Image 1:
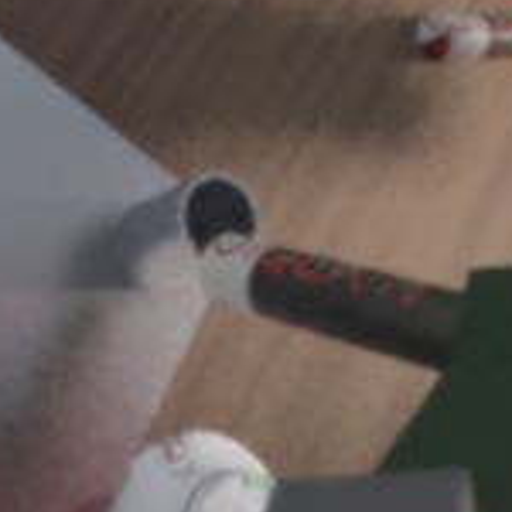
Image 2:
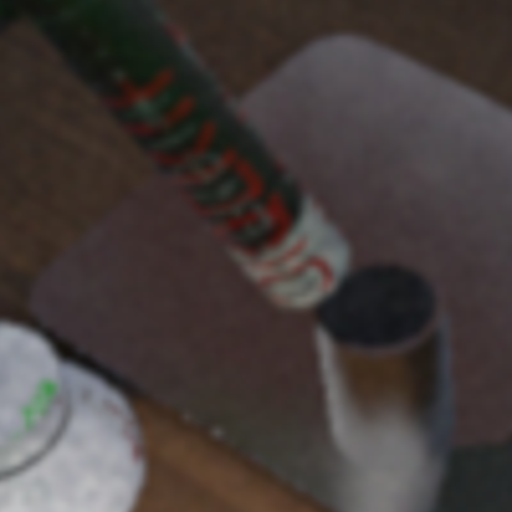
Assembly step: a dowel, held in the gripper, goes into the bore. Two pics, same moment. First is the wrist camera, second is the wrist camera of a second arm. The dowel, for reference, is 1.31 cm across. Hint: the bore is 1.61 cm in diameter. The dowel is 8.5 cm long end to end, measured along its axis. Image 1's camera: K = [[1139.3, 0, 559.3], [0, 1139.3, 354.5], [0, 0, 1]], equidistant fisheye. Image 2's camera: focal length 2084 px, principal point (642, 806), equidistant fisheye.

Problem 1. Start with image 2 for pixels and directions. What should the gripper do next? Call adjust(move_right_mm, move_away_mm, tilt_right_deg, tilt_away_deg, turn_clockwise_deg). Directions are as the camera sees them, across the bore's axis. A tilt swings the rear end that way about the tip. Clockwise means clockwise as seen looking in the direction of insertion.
adjust(9.2, -4.8, 20, 4, 0)
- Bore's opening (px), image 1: (220, 219)
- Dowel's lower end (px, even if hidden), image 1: (221, 268)
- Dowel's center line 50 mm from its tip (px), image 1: (423, 324)
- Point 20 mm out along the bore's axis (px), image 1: (279, 196)
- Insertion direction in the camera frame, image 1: [-0.74, 0.10, 0.66]
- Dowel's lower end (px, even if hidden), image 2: (310, 272)
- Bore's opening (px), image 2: (380, 305)
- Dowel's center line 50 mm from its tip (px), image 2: (136, 63)
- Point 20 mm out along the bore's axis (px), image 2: (369, 208)
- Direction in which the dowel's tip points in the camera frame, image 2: [0.31, 0.32, 0.90]
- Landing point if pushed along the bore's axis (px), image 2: (313, 289)
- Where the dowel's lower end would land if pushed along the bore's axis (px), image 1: (211, 271)
